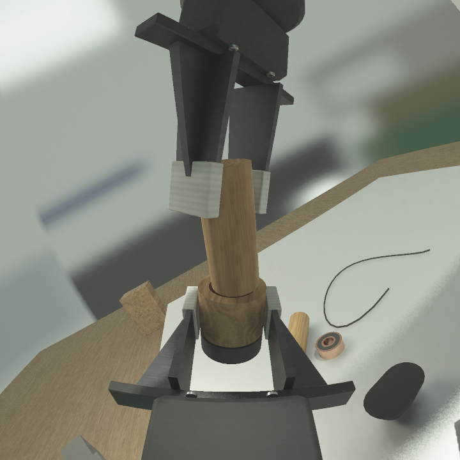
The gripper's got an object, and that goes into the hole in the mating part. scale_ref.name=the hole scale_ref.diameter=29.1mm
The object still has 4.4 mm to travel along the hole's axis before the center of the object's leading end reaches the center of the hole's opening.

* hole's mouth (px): (232, 285)
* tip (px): (235, 281)
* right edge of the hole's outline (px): (255, 285)
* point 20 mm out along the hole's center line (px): (232, 255)
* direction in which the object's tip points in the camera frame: [0.10, 0.91, 0.40]
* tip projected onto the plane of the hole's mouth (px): (235, 288)
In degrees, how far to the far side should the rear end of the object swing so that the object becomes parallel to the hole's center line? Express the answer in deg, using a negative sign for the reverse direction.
+7
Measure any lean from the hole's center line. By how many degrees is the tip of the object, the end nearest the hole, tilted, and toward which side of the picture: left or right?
6° to the right
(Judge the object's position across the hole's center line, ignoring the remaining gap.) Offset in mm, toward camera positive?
3 mm
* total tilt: 9°
